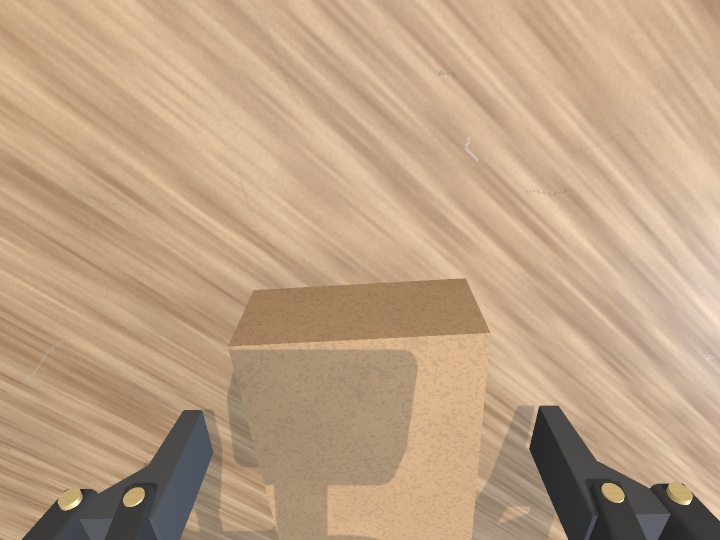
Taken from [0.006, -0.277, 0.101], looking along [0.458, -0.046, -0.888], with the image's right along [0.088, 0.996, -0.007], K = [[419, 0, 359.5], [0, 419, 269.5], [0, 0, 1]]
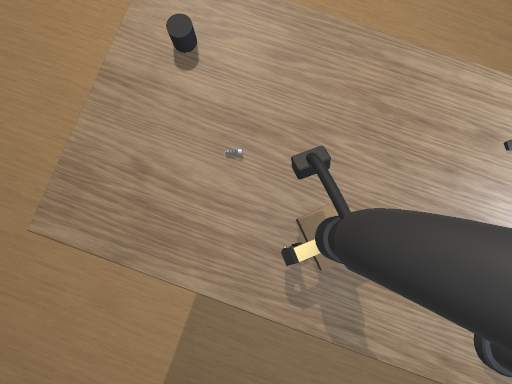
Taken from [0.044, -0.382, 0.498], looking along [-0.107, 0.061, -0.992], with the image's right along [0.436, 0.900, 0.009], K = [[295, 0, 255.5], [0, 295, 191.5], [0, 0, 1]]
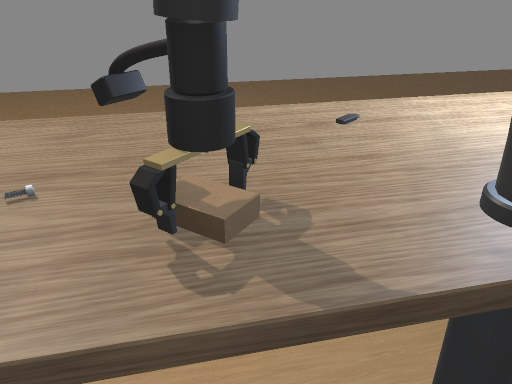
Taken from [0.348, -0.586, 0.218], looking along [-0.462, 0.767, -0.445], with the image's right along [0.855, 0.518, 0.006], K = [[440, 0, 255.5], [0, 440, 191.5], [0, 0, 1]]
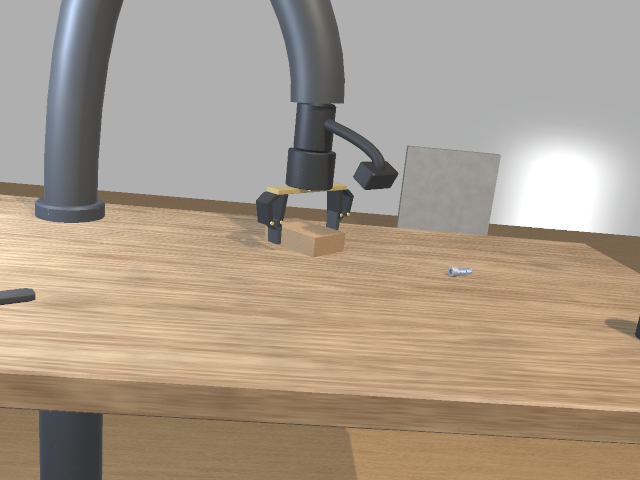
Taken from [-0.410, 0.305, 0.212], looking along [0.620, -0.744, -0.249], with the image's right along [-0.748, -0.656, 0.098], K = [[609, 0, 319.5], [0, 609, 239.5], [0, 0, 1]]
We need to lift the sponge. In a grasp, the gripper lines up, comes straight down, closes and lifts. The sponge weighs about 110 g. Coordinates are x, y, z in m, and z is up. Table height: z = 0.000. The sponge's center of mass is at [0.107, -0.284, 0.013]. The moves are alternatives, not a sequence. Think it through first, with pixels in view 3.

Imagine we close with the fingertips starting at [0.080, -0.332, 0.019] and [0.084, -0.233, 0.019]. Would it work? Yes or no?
Open fingertips: [150, 213] and [215, 176]
Their height above the table: 0.019 m
Way in: clear.
The fingers overlap it by 0.006 m from their tips.
Width at the pads: 0.058 m
Once gripped, the pads press on it head-on.
Weight: about 110 g
Center of mass: [205, 205], 0.025 m horizontally from the middle of where it's gripped
The pads can hold that.
Answer: Yes

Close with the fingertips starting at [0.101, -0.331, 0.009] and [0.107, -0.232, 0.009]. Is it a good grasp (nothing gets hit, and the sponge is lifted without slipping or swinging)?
Open fingertips: [168, 227] and [234, 189]
Their height above the table: 0.009 m
Way in: clear.
The fingers overlap it by 0.016 m from their tips.
Width at the pads: 0.058 m
Once gripped, the pads press on it head-on.
Weight: about 110 g
Center of mass: [205, 205], 0.004 m horizontally from the middle of where it's gripped
The pads can hold that.
Answer: Yes

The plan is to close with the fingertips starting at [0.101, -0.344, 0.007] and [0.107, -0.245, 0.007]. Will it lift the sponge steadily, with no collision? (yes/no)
Open fingertips: [158, 236] and [227, 196]
Their height above the table: 0.007 m
Way in: clear.
The fingers overlap it by 0.018 m from their tips.
Width at the pads: 0.058 m
Once gripped, the pads press on it head-on.
Weight: about 110 g
Center of mass: [205, 205], 0.003 m horizontally from the middle of where it's gripped
The pads can hold that.
Answer: yes
